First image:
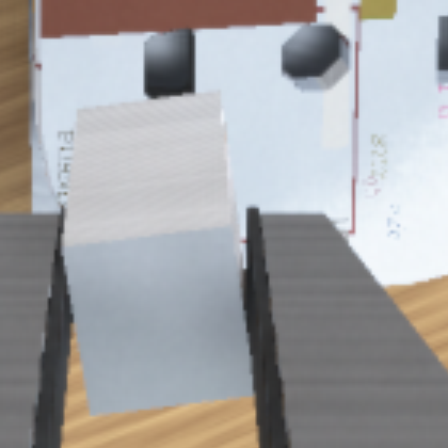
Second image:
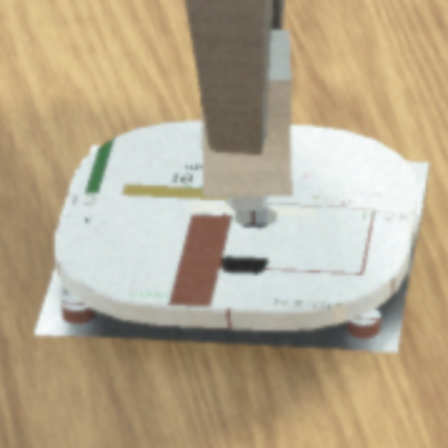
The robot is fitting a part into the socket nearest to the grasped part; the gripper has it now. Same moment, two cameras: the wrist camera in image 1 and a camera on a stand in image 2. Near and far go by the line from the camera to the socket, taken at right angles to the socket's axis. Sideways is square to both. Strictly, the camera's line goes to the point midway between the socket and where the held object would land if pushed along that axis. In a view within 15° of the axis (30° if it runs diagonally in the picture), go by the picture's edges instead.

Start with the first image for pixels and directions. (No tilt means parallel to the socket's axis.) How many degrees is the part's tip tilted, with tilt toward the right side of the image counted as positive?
9°
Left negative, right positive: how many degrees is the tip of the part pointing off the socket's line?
9°
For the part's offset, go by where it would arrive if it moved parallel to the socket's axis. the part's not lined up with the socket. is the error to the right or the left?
to the left
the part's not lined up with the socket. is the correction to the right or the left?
to the right
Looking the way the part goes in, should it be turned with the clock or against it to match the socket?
With it
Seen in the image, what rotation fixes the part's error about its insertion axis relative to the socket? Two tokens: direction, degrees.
clockwise 8
